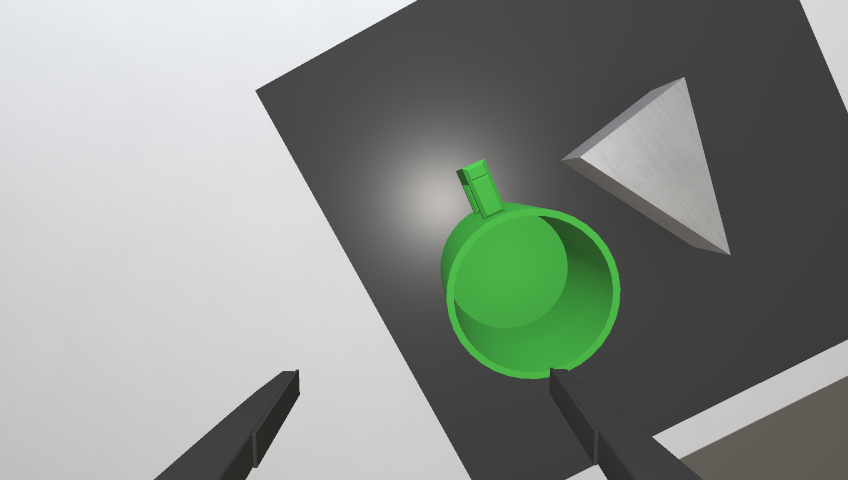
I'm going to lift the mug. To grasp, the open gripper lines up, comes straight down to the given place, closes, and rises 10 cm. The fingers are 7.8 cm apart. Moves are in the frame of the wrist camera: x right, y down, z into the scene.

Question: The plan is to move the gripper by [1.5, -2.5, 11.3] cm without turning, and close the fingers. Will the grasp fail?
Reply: No.

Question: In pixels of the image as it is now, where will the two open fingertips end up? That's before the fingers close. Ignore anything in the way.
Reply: [379, 276] and [523, 274]

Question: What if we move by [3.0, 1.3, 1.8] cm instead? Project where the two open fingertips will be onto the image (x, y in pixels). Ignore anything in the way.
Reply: [399, 403] and [623, 402]

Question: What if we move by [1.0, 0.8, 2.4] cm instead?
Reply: [344, 386] and [560, 384]
